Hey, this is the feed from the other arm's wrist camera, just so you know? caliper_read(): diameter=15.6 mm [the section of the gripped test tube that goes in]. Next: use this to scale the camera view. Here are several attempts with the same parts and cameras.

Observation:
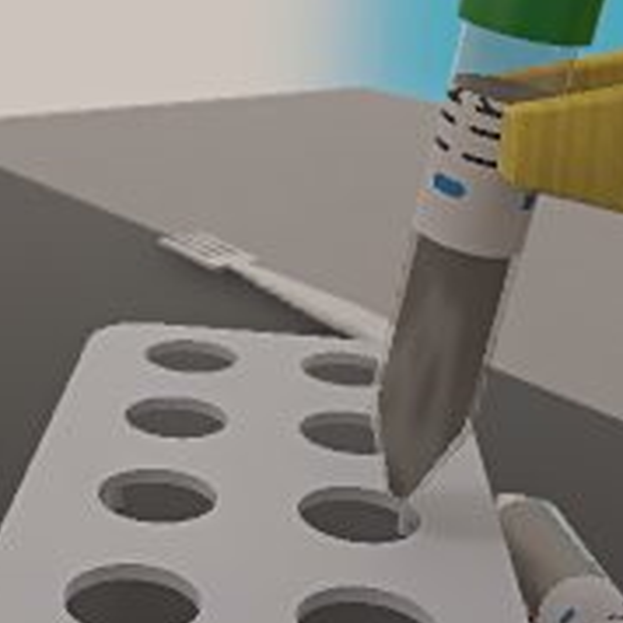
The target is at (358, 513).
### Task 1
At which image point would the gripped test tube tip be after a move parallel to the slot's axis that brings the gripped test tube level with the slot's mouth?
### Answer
(396, 517)

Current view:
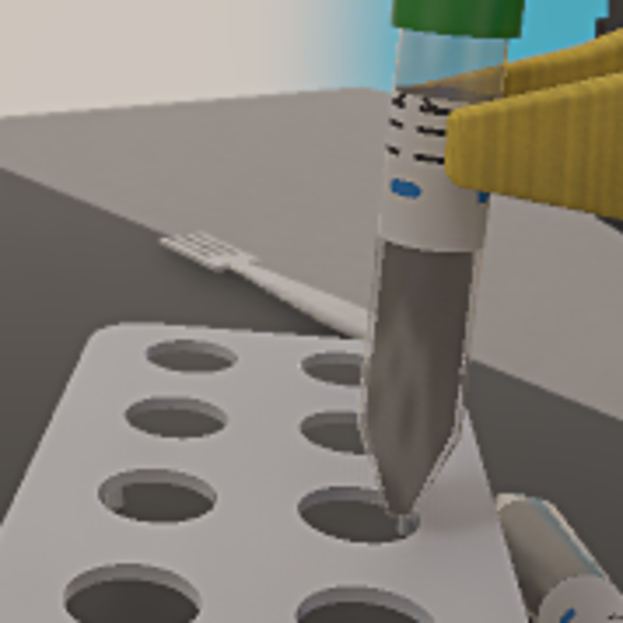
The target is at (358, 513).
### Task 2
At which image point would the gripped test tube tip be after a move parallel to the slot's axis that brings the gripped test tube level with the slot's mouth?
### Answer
(398, 515)

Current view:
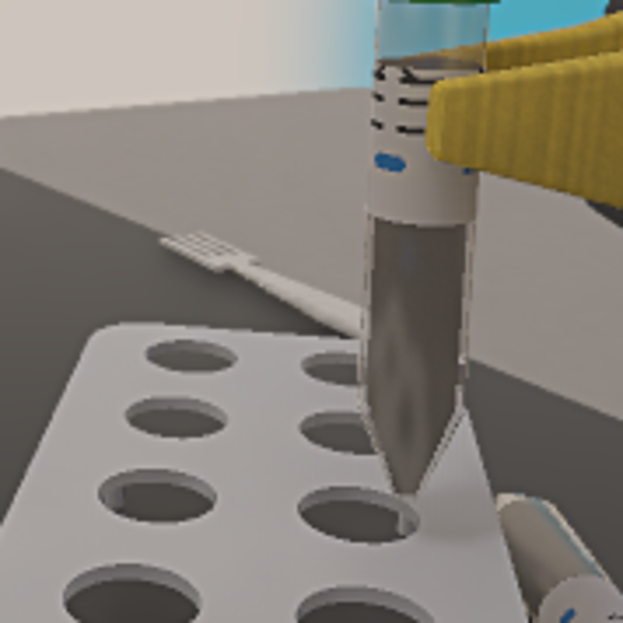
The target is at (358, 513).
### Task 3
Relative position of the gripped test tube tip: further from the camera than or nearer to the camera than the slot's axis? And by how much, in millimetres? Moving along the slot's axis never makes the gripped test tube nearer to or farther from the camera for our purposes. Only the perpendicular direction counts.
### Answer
Nearer, 2.6 mm
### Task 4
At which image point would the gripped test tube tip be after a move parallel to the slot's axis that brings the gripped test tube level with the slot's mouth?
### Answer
(402, 527)

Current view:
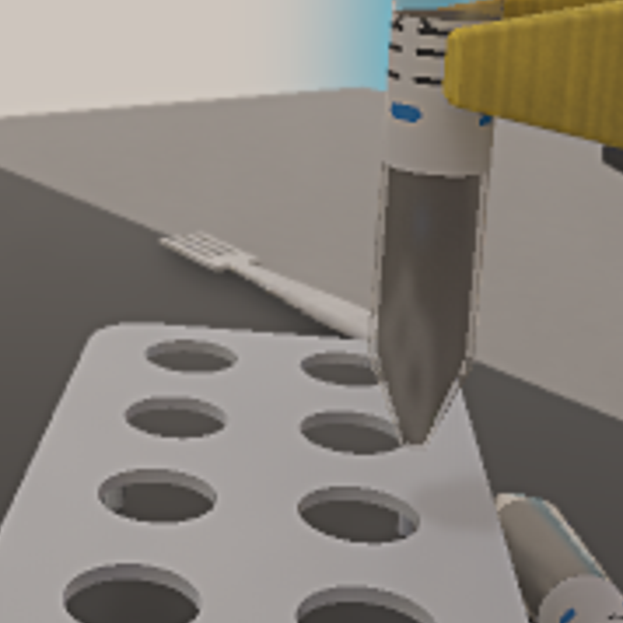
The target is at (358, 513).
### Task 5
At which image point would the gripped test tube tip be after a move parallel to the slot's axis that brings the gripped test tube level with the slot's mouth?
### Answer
(407, 518)

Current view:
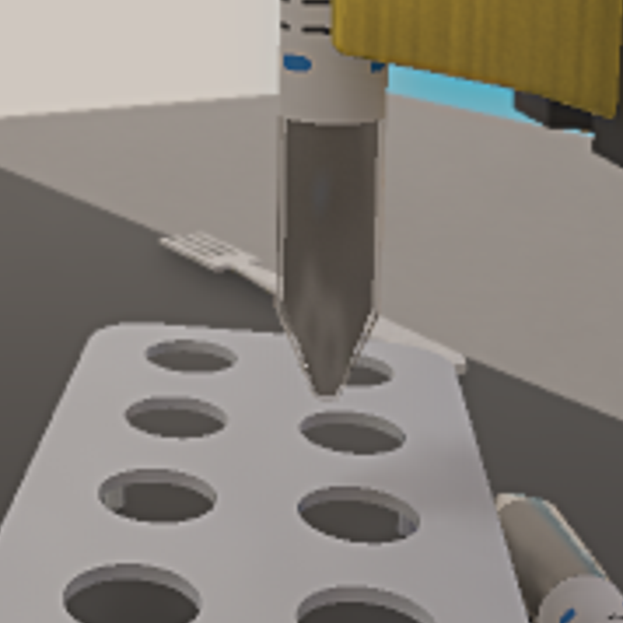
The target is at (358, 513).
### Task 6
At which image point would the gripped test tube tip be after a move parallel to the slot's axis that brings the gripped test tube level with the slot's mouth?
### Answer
(318, 511)

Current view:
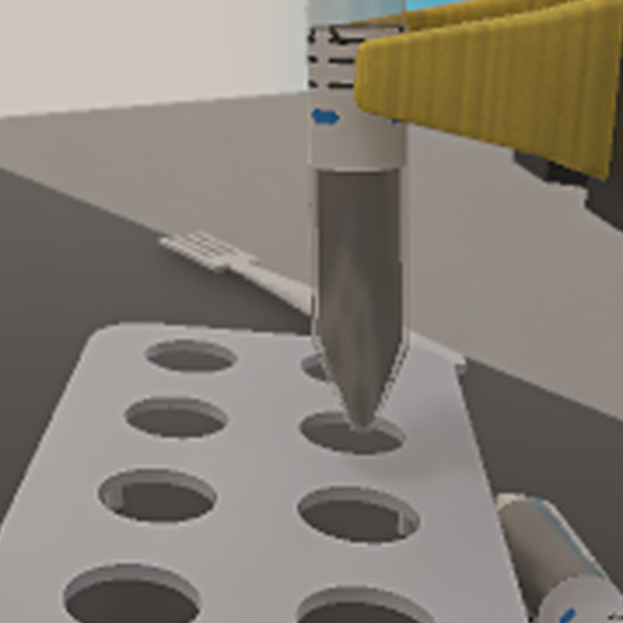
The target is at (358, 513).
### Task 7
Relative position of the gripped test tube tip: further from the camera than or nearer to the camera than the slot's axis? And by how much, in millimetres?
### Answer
Further, 14.9 mm
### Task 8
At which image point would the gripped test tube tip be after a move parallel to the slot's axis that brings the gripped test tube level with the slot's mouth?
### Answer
(358, 472)

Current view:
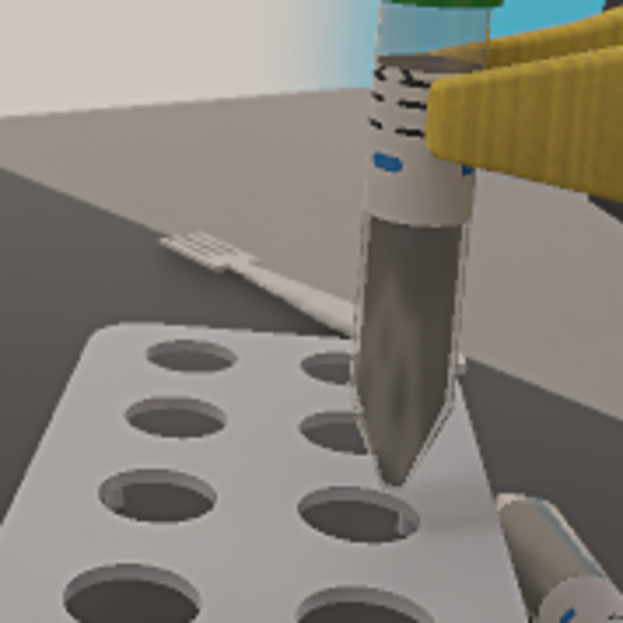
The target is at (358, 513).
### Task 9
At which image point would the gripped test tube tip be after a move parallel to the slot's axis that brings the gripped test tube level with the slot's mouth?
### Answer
(390, 516)

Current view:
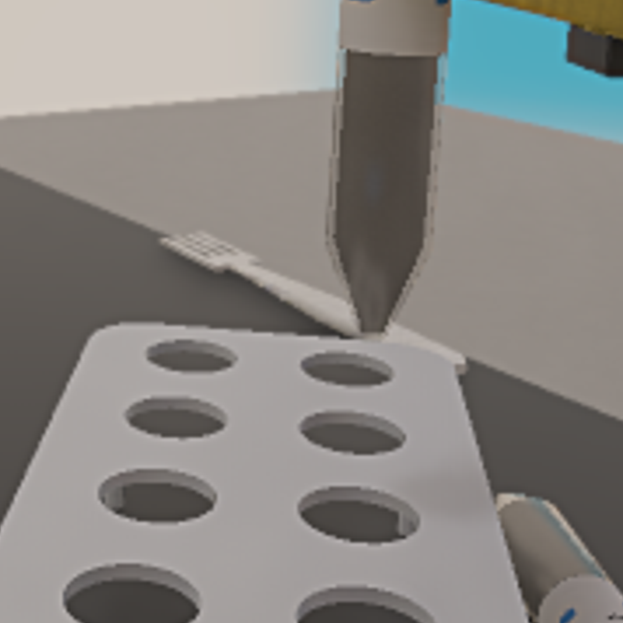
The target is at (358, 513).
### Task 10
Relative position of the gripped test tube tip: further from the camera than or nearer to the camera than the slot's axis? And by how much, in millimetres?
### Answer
0.0 mm
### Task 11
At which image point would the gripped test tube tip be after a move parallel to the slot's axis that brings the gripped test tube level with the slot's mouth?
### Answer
(358, 513)
